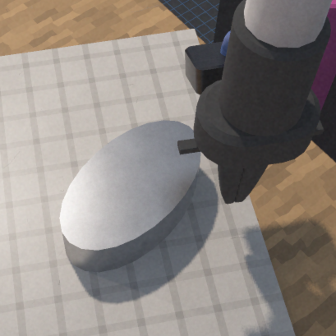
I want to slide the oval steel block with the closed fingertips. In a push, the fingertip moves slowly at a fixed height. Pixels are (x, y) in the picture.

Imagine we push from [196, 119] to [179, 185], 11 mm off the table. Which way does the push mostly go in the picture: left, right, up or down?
down

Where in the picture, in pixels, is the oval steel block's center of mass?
[132, 194]

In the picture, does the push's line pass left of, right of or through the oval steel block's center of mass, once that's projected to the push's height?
Right of it

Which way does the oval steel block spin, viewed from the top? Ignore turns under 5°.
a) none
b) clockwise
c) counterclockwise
b
